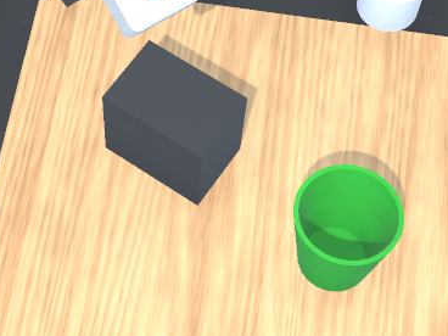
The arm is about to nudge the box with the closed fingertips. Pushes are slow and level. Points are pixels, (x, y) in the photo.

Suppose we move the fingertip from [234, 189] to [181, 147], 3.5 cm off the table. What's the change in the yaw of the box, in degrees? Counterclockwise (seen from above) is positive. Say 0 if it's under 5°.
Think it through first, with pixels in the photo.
In the photo, it goes mostly left.
The center of mass is at [173, 123].
The push's line passes below the center of mass.
Pushing left, below the center of mass, turns it clockwise.
Answer: -21
